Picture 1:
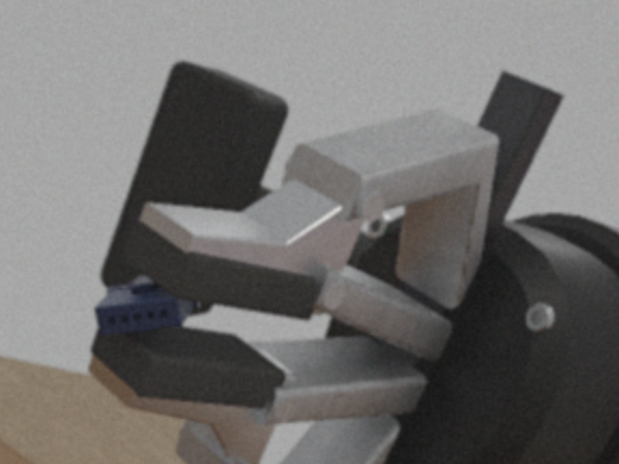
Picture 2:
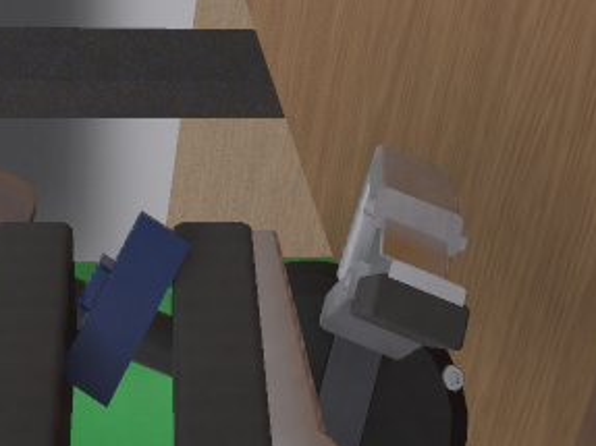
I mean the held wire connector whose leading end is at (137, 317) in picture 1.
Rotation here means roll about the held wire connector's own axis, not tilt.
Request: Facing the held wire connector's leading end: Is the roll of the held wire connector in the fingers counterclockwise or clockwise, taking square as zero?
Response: counterclockwise

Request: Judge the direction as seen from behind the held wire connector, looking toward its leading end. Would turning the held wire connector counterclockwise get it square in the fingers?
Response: yes

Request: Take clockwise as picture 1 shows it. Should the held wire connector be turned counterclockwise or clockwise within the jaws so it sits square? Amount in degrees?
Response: 30.0° clockwise

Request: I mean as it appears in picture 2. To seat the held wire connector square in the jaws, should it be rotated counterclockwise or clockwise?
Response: counterclockwise
